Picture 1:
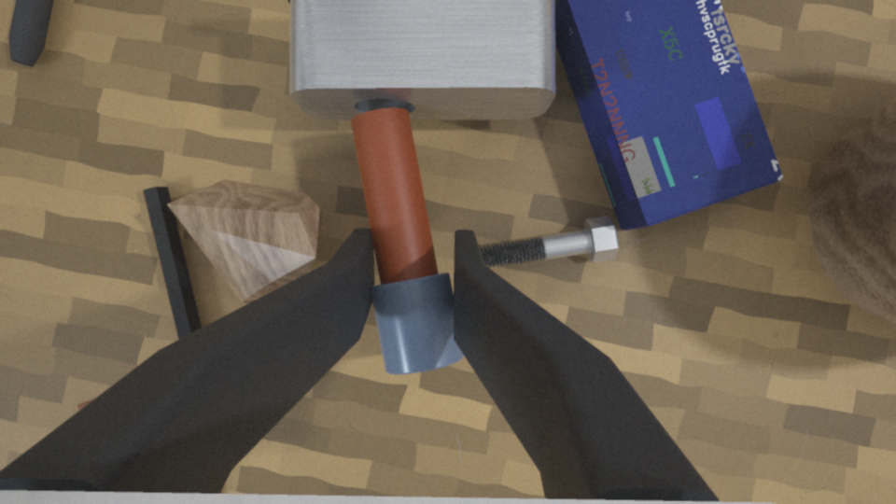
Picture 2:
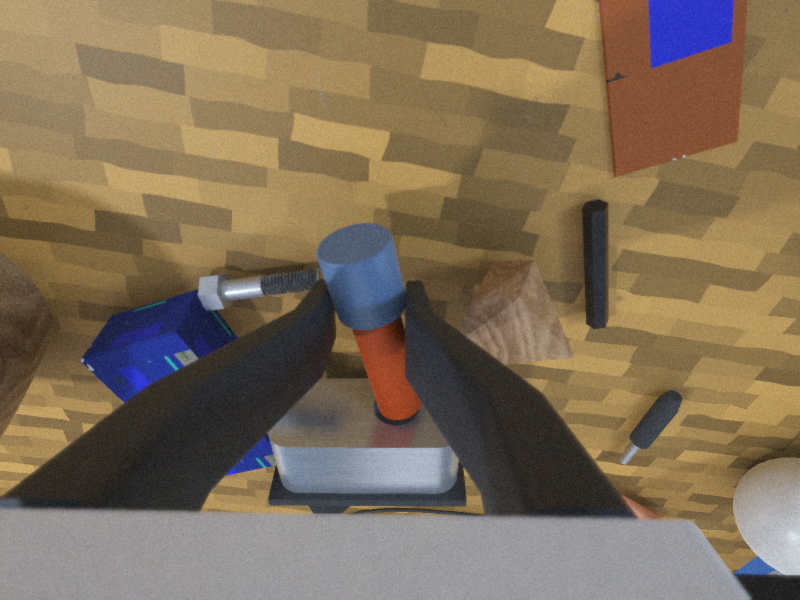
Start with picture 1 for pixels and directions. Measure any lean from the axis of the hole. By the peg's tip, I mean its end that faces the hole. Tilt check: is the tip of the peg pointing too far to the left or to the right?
left
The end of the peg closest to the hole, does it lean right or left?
It leans left.
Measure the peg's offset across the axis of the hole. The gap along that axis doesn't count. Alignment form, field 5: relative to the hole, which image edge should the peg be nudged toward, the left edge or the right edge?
Right edge
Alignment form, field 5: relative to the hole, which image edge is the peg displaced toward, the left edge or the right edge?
Left edge
